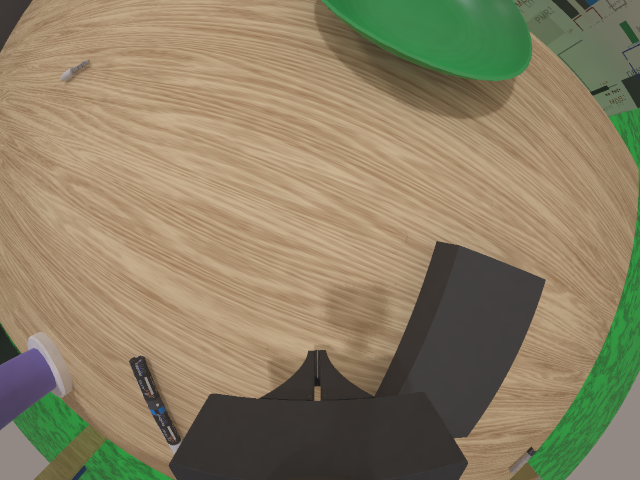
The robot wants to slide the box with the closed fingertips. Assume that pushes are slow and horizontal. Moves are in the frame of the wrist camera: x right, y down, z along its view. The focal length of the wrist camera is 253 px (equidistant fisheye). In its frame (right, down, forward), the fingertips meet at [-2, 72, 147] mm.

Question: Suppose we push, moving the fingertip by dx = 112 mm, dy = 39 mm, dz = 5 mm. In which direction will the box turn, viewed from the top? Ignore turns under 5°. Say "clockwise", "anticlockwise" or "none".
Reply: anticlockwise

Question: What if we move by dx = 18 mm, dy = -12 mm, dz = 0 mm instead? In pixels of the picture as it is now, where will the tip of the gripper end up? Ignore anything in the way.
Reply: [345, 336]

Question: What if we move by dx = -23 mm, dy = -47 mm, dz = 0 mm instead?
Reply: [278, 281]
